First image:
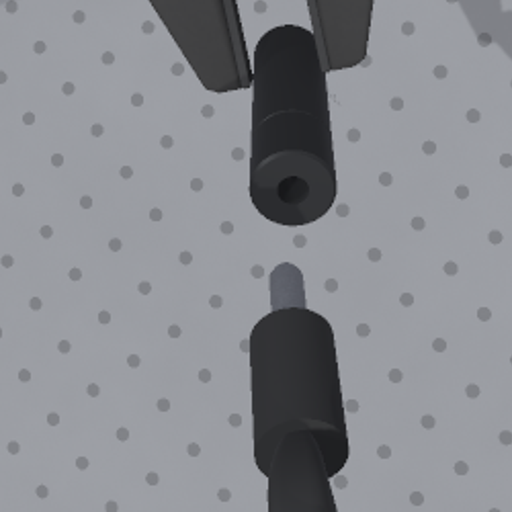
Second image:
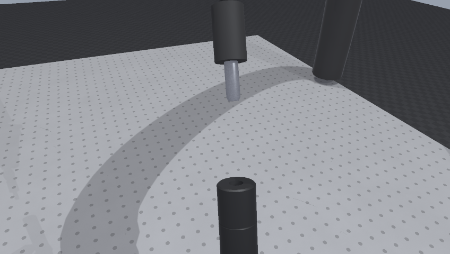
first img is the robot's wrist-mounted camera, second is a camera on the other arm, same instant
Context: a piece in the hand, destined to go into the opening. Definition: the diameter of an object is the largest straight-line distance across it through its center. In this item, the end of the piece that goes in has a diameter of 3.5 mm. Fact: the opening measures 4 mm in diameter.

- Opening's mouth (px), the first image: (293, 190)
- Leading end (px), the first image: (285, 272)
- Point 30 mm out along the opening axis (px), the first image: (298, 349)
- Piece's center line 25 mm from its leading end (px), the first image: (303, 471)
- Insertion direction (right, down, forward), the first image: [0.00, -0.38, 0.92]
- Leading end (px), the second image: (233, 101)
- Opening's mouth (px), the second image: (236, 182)
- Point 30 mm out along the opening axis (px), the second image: (231, 73)
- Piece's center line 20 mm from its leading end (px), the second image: (227, 19)
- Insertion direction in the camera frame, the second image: [0.05, 0.99, 0.16]
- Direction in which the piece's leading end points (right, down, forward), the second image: [0.07, 1.00, 0.07]
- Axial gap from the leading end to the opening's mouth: 23.1 mm
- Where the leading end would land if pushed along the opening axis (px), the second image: (237, 188)
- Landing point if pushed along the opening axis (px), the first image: (283, 160)
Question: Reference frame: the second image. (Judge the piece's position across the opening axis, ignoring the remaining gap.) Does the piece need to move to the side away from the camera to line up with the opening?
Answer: Yes
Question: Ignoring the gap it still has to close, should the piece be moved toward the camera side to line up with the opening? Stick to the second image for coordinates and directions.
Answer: No
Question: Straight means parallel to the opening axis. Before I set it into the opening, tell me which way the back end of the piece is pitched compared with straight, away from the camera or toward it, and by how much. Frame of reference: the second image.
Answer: Away from the camera by 6°
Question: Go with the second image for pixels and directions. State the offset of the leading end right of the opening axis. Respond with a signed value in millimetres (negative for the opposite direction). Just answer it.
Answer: 0.3
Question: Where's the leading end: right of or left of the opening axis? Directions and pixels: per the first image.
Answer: Left
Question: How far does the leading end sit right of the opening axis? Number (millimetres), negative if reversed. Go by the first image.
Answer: -1.1
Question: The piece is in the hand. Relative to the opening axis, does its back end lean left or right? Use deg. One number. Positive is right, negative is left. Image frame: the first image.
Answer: 3
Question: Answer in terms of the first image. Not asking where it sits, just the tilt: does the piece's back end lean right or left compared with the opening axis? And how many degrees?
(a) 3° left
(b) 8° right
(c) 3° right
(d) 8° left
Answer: c
